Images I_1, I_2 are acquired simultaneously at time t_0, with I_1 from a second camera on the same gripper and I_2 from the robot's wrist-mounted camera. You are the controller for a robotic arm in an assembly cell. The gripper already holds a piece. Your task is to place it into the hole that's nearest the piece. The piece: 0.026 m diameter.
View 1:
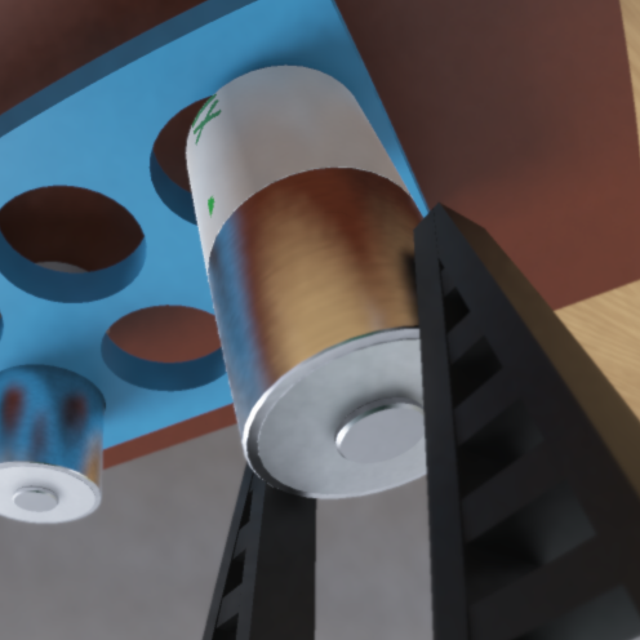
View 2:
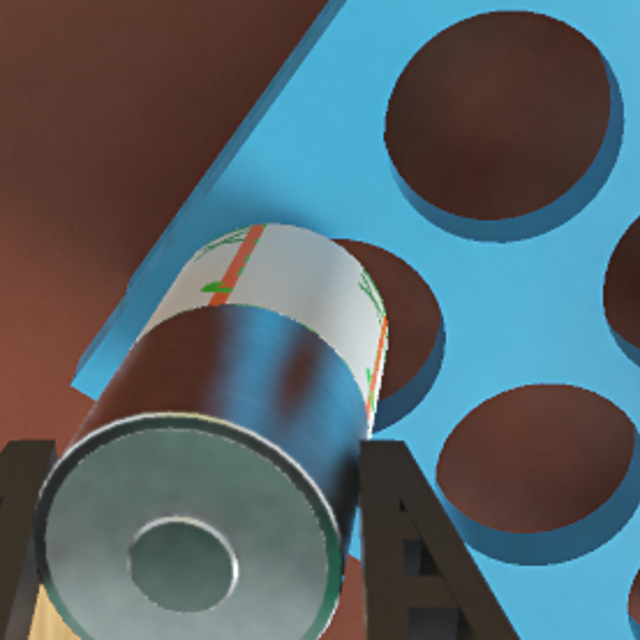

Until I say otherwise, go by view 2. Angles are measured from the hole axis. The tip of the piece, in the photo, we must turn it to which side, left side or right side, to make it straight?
left

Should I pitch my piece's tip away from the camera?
No.

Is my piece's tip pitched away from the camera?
Yes.

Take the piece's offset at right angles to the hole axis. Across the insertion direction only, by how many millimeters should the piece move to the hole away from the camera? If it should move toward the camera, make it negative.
+2.5 mm

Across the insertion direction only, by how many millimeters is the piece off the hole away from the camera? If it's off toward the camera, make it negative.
-2.5 mm

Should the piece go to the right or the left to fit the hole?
It should go to the right.
